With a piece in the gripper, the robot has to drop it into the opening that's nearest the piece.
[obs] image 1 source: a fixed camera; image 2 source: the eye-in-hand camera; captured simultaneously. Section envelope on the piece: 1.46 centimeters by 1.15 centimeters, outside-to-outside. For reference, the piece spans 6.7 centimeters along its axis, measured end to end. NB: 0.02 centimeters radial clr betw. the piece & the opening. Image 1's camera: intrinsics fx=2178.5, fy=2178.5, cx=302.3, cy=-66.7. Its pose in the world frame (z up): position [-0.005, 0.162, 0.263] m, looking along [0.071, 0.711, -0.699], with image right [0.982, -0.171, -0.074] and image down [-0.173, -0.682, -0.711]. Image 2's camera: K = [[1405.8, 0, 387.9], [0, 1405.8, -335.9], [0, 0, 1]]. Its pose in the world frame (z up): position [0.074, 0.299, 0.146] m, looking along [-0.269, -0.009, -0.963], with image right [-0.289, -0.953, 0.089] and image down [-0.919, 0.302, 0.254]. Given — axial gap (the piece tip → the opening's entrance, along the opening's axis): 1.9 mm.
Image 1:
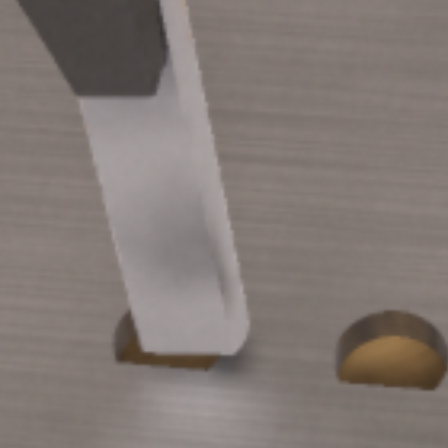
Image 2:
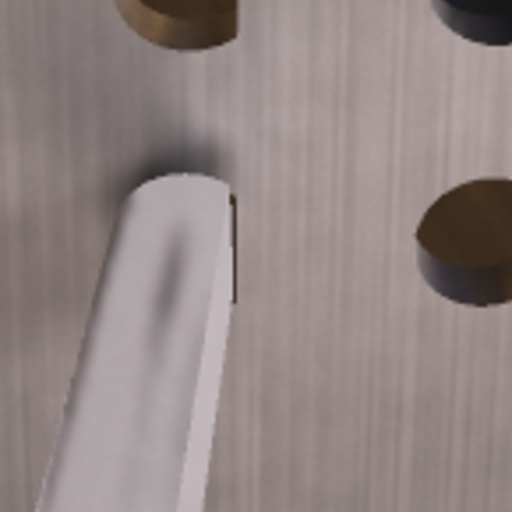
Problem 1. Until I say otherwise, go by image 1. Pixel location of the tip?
[194, 332]

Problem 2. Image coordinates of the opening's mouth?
[169, 338]

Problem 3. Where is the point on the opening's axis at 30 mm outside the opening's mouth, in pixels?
[140, 196]

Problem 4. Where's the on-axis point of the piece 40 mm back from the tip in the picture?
[145, 112]

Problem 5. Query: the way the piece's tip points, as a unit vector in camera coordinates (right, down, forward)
[0.12, 0.77, 0.63]

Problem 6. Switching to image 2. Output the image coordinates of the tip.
[189, 232]

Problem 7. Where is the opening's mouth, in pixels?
[191, 252]

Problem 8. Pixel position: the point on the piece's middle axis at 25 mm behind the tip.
[147, 449]

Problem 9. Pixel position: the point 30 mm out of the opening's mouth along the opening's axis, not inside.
[174, 504]

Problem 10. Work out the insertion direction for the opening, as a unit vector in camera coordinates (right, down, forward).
[-0.09, -0.25, 0.96]

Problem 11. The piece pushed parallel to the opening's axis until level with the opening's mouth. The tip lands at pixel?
[190, 220]

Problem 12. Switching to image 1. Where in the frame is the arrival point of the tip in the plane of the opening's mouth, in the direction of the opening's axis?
[196, 340]

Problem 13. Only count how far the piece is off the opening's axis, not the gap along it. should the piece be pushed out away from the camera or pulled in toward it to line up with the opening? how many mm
pushed out away from the camera, 1.1 mm

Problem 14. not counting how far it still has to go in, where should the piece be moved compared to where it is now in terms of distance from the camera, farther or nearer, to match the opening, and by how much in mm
farther, 1.1 mm

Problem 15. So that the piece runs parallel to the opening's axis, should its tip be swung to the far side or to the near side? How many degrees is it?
far side, 6°

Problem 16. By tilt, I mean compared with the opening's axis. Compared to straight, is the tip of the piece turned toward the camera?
Yes

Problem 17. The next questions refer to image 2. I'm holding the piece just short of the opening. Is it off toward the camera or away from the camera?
It's off toward the camera.

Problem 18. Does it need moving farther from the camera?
Yes.
